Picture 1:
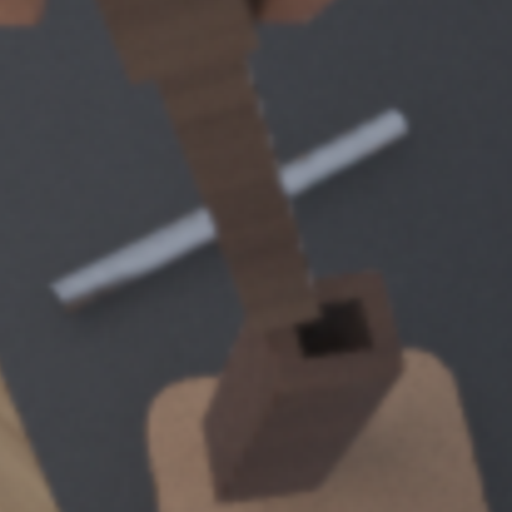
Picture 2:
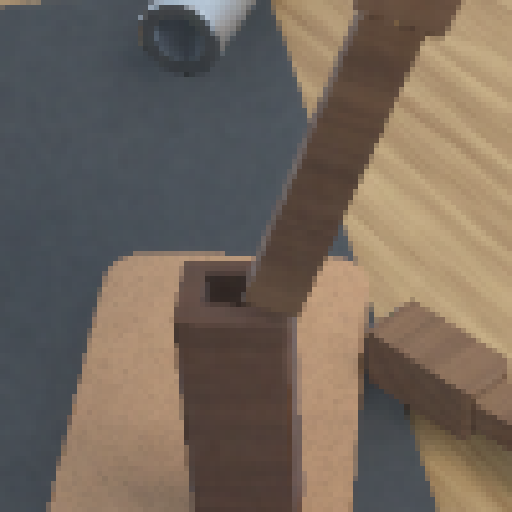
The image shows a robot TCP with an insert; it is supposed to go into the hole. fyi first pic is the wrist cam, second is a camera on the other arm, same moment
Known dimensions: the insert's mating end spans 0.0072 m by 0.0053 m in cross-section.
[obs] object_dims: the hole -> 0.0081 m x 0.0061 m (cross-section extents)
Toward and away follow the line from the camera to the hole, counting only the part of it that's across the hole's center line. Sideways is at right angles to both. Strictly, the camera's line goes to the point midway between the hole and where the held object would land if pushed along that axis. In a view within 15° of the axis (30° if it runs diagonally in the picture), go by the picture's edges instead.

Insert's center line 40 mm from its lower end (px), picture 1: [208, 85]
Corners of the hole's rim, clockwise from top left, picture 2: [205, 274], [268, 275], [263, 306], [199, 305]
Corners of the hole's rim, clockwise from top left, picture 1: [290, 307], [361, 297], [374, 349], [302, 359]
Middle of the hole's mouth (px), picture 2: [234, 290]
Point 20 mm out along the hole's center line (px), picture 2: [225, 160]
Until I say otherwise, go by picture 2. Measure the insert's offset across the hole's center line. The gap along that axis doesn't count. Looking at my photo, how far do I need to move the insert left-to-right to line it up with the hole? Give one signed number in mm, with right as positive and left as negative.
-5 mm
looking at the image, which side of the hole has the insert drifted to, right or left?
right
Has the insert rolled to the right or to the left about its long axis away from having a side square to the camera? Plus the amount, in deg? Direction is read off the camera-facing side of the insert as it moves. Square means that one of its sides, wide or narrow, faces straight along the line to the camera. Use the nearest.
Hard to tell from this view: somewhere between 19.0° left and 15.0° right. I'd look again from closer, or from another side.
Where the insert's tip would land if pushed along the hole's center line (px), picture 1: [279, 310]
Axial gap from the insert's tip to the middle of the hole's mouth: 2 mm
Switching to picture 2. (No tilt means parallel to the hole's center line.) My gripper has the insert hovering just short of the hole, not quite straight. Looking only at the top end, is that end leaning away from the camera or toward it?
Toward the camera.
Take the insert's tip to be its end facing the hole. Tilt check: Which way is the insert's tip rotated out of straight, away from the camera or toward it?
The tip is rotated 8.8° away from the camera.
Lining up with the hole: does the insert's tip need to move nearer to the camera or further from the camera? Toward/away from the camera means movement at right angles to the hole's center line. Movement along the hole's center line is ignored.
Further
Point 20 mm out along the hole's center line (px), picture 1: [379, 241]
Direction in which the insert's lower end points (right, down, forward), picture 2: [-0.34, 0.65, 0.68]
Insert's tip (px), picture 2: [273, 295]
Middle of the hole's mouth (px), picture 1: [332, 328]
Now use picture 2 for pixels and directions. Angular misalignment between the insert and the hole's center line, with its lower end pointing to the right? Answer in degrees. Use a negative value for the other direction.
-17.9
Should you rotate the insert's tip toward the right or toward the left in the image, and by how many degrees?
Toward the right, 17.9°
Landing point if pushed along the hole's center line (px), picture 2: [273, 305]
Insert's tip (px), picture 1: [282, 304]
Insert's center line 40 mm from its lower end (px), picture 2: [375, 58]
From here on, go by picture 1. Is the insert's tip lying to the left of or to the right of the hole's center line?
Left
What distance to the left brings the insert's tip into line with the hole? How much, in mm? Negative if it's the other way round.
-6
